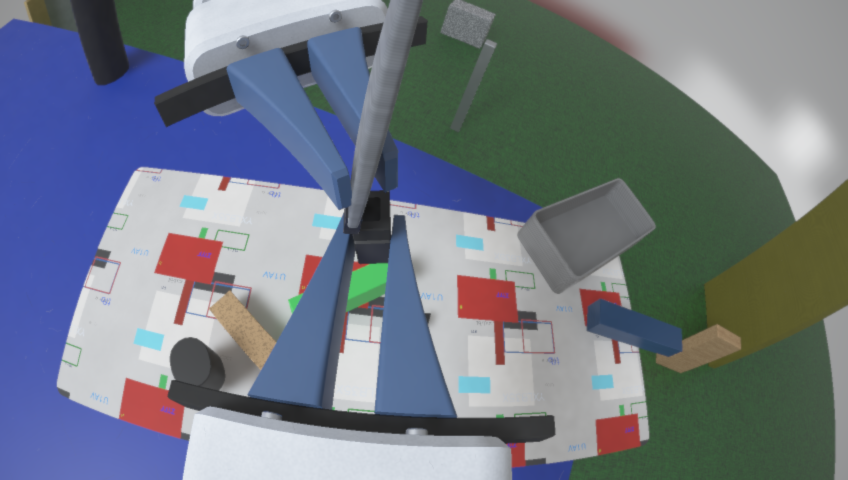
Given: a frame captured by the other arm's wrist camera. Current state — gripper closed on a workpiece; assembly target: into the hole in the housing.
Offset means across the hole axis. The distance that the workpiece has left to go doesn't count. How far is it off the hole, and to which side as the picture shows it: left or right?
7 mm to the left
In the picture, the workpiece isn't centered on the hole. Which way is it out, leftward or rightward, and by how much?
Leftward, 7 mm
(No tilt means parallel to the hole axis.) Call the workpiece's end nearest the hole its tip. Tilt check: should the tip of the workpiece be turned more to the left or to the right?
right
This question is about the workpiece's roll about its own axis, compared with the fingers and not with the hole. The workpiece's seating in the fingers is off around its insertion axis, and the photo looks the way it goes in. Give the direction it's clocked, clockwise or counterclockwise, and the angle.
clockwise, 24°
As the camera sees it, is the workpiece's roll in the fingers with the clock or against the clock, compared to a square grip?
with the clock
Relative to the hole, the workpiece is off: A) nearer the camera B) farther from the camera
A
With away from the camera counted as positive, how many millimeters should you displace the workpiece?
5 mm
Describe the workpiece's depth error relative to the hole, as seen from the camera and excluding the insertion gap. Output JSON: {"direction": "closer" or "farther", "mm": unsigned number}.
{"direction": "closer", "mm": 5}
